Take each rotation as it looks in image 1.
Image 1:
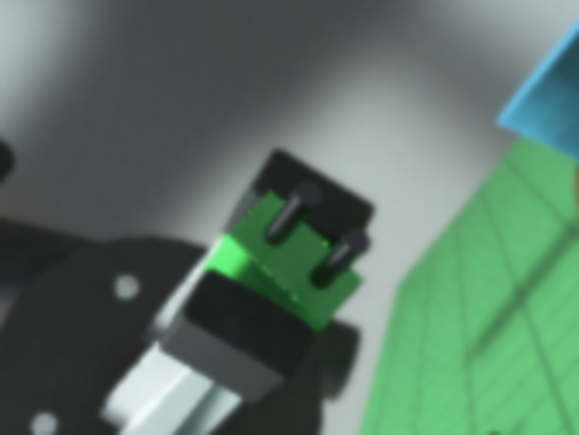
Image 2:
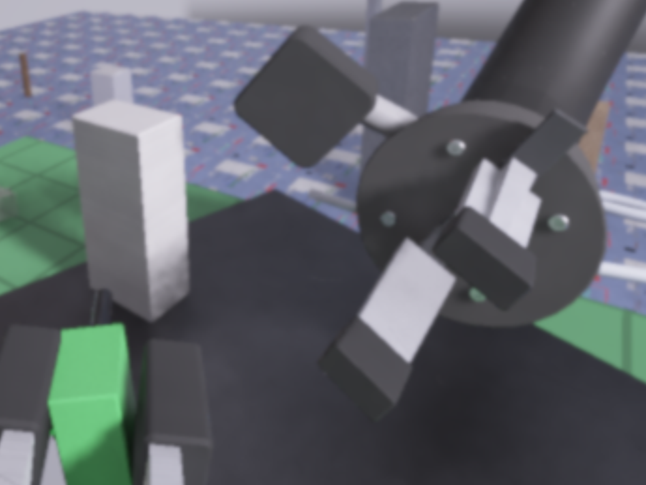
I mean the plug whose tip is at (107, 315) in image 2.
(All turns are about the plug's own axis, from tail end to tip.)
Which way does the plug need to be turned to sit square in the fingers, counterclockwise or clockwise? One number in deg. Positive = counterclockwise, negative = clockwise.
+14

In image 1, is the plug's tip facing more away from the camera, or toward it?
Toward

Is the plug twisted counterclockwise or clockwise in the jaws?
Clockwise
